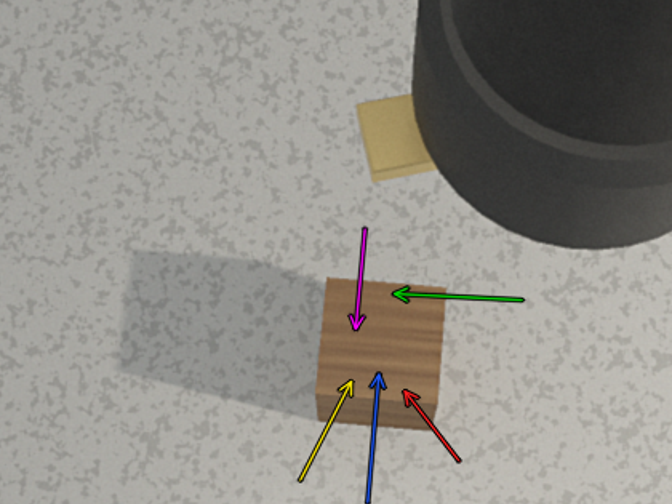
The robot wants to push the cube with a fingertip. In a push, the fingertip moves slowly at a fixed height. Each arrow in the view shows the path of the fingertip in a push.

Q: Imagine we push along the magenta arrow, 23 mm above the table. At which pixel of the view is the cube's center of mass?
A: (380, 356)

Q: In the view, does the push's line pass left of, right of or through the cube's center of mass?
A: Left of it

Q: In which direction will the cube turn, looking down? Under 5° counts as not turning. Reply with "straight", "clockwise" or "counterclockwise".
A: counterclockwise
